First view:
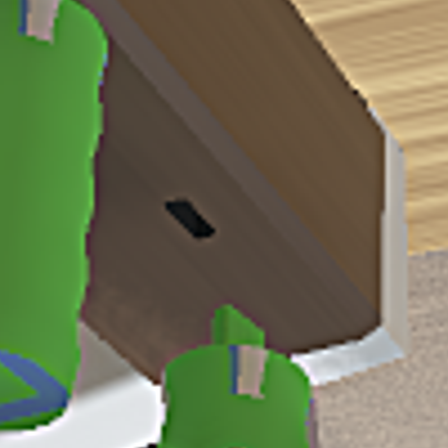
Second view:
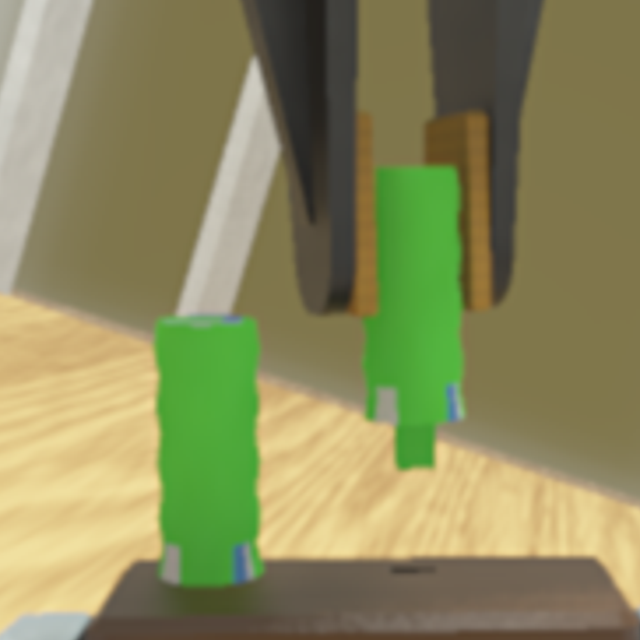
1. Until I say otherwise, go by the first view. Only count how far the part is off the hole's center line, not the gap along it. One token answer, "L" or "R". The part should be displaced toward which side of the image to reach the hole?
L
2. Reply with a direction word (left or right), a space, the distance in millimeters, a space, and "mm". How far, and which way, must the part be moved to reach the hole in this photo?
left 3 mm
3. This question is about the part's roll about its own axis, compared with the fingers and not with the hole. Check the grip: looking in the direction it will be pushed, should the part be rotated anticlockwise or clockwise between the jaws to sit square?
It should be rotated anticlockwise between the jaws.
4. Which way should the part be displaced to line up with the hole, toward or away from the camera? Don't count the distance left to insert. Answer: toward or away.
away
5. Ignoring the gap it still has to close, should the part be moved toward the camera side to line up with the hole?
No
